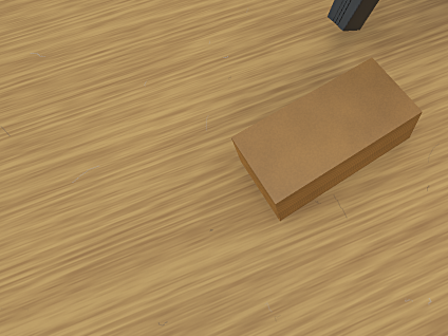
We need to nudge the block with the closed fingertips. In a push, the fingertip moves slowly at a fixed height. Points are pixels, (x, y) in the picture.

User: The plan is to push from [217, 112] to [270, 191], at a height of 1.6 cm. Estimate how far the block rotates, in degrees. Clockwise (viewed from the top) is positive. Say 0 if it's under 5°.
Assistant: -39
